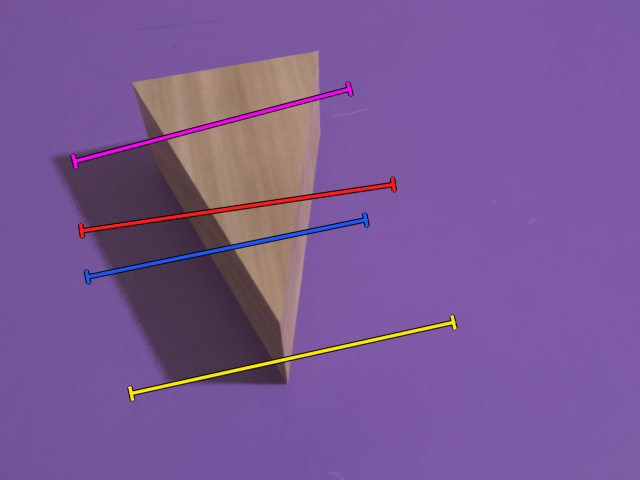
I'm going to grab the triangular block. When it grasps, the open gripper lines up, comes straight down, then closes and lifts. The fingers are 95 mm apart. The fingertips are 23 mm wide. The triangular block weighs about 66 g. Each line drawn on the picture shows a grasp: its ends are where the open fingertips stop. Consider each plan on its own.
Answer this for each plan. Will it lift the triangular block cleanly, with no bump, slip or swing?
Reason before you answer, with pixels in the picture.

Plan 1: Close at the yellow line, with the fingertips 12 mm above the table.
Open fingertips: [131, 393] and [453, 322]
Way in: clear.
The fingers overlap it by 29 mm from their tips.
Width at the pads: 8 mm
Once gripped, the pads press on it about 20° from head-on.
Weight: about 66 g
Center of mass: [248, 182], 53 mm horizontally from the middle of where it's gripped
The pads can hold that.
Answer: Yes

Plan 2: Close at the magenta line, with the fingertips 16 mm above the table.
Open fingertips: [74, 161] and [349, 89]
Way in: clear.
The fingers overlap it by 26 mm from their tips.
Width at the pads: 58 mm
Once gripped, the pads press on it head-on.
Weight: about 66 g
Center of mass: [248, 182], 28 mm horizontally from the middle of where it's gripped
The pads can hold that.
Answer: Yes
